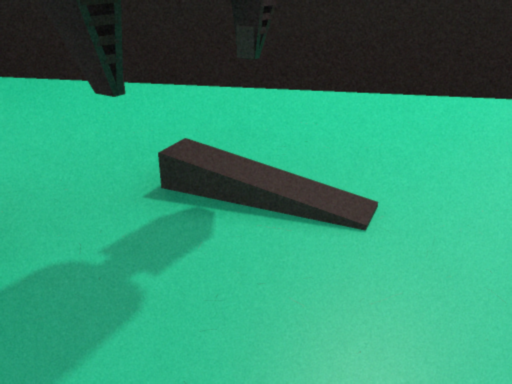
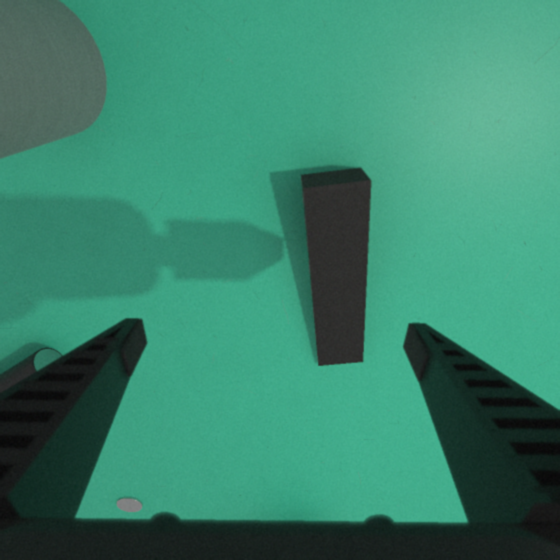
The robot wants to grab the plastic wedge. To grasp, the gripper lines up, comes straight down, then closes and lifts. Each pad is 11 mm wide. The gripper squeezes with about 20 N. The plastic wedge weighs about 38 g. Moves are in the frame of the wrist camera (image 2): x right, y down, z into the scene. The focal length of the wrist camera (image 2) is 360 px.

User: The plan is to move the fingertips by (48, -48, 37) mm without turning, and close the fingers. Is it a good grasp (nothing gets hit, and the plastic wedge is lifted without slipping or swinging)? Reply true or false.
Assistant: true

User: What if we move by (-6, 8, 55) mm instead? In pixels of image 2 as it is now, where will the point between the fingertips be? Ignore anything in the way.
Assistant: (265, 332)

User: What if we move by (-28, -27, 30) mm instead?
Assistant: (211, 260)

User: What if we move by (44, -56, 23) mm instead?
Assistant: (383, 189)

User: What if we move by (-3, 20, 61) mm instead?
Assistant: (270, 353)

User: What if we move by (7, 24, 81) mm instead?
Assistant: (290, 353)

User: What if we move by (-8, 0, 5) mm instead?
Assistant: (253, 330)

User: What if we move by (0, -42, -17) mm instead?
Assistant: (275, 199)

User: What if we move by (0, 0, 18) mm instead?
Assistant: (276, 326)
